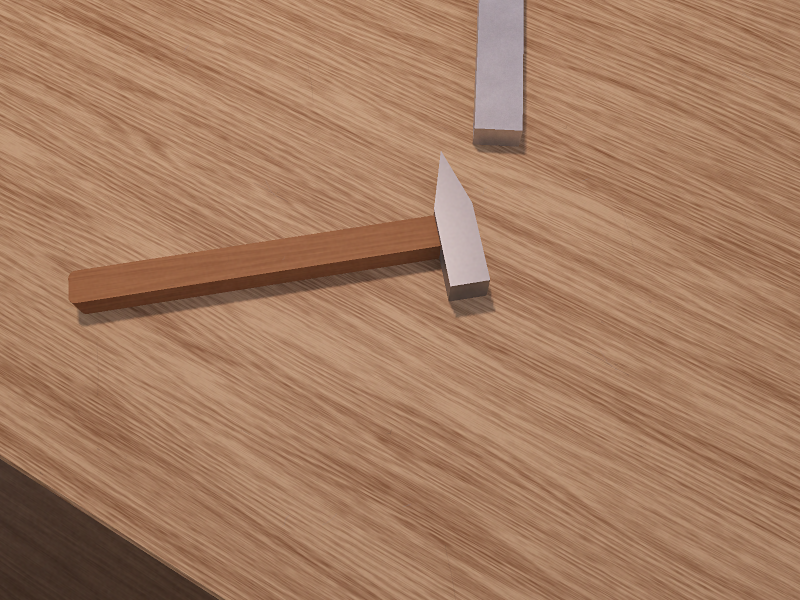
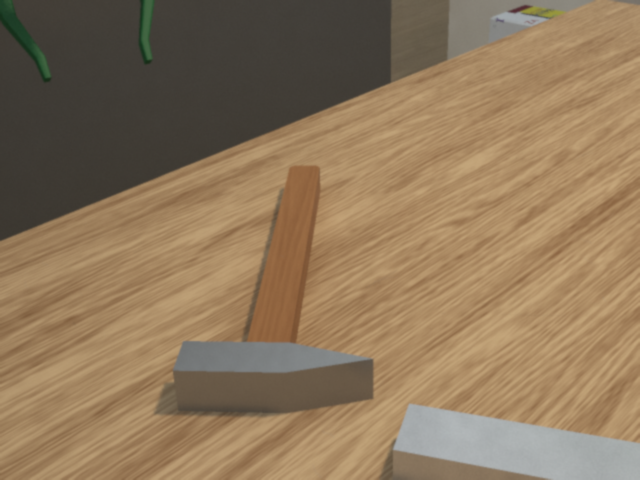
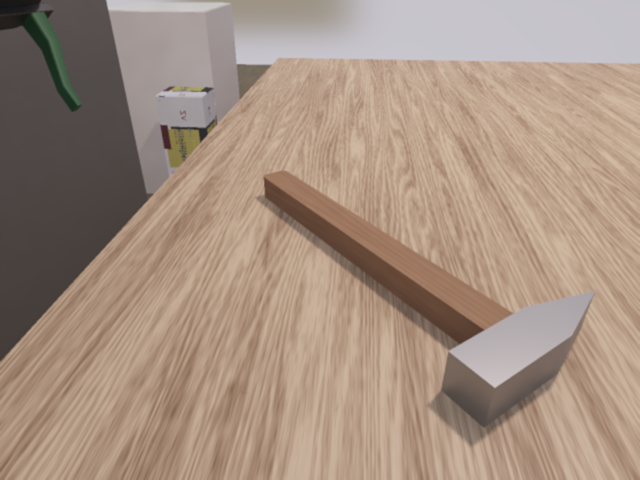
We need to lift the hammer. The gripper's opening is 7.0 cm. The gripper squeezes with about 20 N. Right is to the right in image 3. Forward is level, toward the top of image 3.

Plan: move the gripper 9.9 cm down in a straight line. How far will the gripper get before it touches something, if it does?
About 7.0 cm
